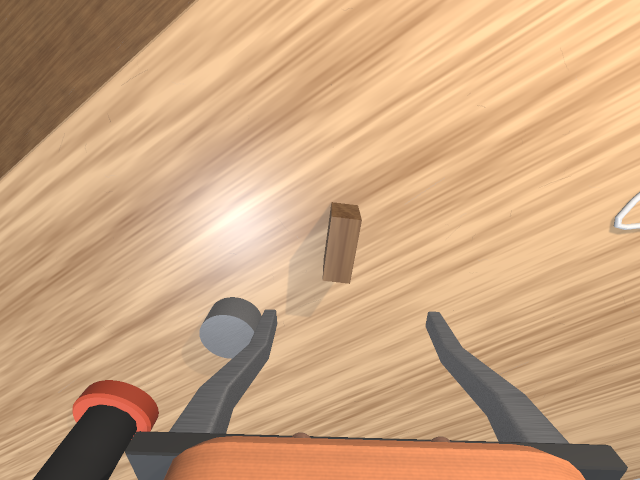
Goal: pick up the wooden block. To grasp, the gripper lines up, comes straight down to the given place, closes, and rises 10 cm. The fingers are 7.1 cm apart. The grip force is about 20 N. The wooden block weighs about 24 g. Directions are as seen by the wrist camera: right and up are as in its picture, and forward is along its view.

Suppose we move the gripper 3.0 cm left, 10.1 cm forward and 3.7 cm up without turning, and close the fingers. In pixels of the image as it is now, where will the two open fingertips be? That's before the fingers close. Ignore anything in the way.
(257, 240) and (344, 241)

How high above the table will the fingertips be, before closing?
1.3 cm

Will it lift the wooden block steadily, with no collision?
No
